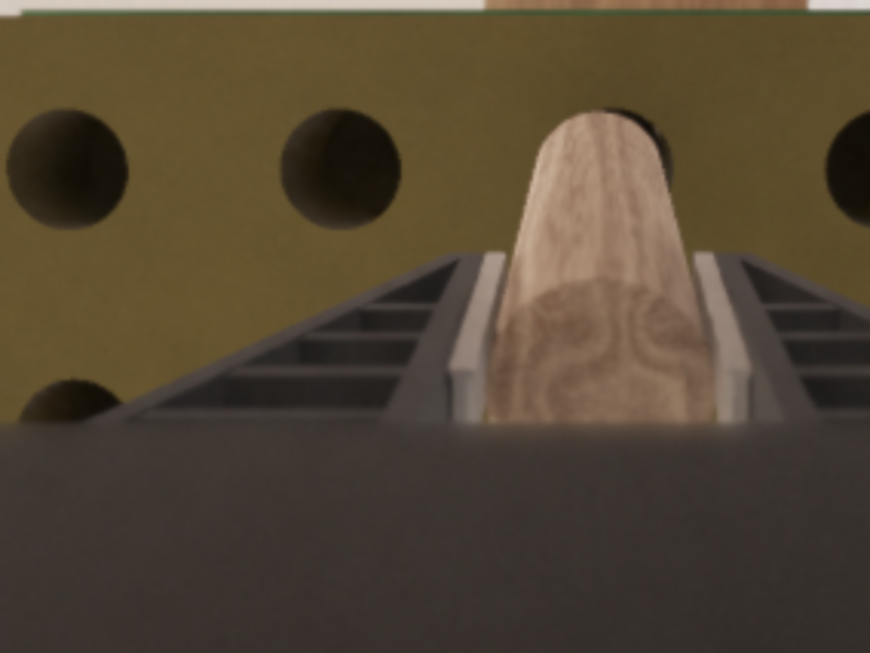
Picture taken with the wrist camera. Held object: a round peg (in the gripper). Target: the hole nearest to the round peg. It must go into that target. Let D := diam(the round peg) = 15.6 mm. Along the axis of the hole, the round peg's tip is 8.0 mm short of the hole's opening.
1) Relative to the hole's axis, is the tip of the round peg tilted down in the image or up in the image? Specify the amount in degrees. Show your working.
Tip at (598, 172)
50 mm back along its center line: (599, 259)
If it were straight, that would be at (601, 202)
The difference has a component of 57.6 px down in the image
At about 10.76 px/mm, that's 57.6 / 10.76 = 5.4 mm
Its rear end leans asin(5.4 / 50) = 6° that way, so its tip points up in the image
So: Up, 6°
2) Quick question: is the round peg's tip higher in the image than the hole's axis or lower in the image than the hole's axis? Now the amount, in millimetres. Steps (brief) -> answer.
Tip at (598, 172), hole at (613, 169)
Gap along the axis ≈ 8.0 mm
Pushed straight in, it lands at (598, 169)
Its miss has a component of 0.4 px up in the image
Scale that way ≈ 7.73 px/mm
Offset = 0.4 / 7.73 = 0.1 mm
So: Higher, 0.1 mm
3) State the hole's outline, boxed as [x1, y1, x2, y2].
[552, 108, 673, 229]
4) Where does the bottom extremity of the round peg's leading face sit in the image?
(598, 218)
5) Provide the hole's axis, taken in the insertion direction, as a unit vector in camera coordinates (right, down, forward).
[0.00, -0.10, 1.00]
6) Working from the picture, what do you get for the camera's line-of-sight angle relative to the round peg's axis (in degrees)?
9°
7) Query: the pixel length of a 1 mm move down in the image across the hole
7.7
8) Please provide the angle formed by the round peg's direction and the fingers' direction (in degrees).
0°
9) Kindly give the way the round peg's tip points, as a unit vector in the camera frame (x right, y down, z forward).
[0.00, -0.20, 0.98]
